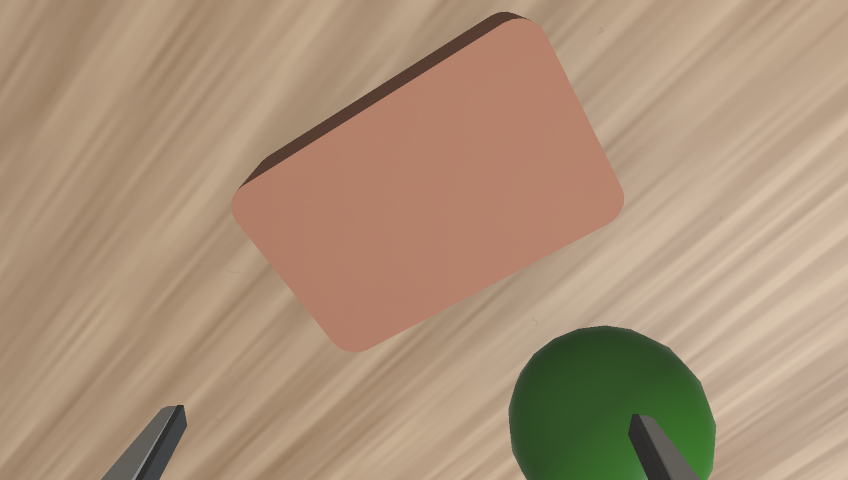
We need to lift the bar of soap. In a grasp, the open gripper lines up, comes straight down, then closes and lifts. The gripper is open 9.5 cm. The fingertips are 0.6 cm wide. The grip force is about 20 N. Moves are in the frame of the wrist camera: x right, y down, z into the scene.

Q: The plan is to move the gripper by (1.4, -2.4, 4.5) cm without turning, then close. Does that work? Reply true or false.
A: false

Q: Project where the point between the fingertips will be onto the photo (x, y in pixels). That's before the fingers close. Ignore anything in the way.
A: (459, 290)
